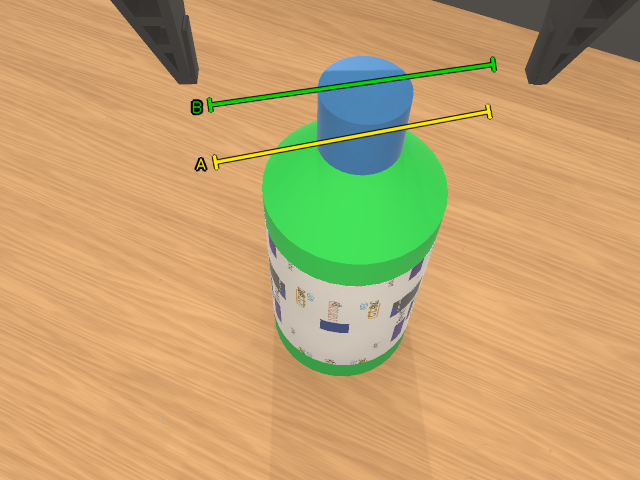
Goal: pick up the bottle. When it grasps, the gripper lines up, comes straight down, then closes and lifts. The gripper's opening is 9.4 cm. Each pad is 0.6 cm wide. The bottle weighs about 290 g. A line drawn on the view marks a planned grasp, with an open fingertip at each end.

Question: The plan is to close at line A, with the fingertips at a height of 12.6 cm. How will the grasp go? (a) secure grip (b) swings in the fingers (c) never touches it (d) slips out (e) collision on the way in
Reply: a

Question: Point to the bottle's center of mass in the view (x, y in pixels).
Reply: (347, 248)
